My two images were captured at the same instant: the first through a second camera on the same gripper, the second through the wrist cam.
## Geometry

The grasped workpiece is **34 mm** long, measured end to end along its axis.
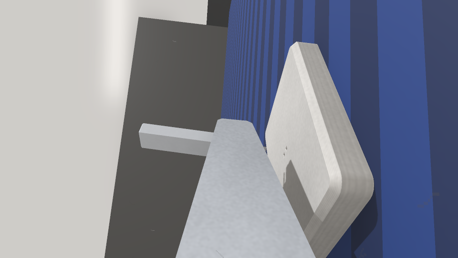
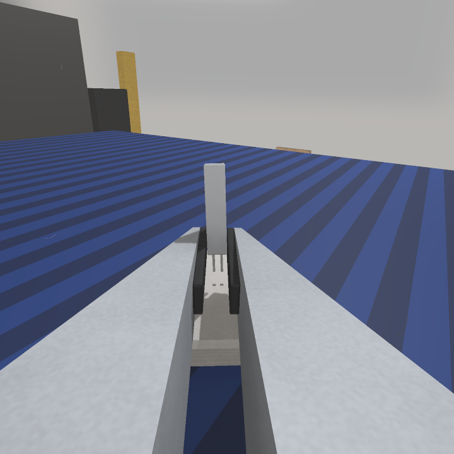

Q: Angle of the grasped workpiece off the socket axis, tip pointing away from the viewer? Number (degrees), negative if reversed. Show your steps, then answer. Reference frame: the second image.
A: If it were straight, the grasped workpiece would be seen about 59° from end-on
It's seen about 64° from end-on
Its tail end leans 64 - 59 = 5° away from the viewer, so its tip points toward the viewer
=> -5
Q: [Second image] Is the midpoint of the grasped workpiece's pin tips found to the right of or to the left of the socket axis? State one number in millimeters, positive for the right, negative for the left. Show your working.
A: Tip at [218, 271], socket at [217, 284]
Gap along the axis ≈ 5.6 mm
Pushed straight in, it lands at [217, 285]
Its miss has a component of 0.0 px to the right
Scale that way ≈ 3.02 px/mm
Offset = 0.0 / 3.02 = 0.0 mm
=> 0.0
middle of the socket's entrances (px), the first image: [285, 151]
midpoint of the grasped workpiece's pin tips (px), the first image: [265, 152]
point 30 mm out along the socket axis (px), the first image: [175, 142]
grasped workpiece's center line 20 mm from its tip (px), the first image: [192, 142]
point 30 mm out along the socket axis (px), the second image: [218, 198]
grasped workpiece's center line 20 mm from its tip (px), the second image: [216, 211]
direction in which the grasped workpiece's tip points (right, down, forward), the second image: [0.02, 0.95, 0.30]
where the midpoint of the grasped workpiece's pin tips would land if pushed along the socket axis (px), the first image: [285, 153]
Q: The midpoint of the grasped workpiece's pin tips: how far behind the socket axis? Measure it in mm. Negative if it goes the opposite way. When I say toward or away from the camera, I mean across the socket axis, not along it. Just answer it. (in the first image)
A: -0.4
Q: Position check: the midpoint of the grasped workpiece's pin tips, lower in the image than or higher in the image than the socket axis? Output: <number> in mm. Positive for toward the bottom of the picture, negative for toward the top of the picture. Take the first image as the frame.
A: 0.5
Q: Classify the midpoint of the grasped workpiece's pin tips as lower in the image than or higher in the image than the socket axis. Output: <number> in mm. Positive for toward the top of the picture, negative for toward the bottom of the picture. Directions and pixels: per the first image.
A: -0.5
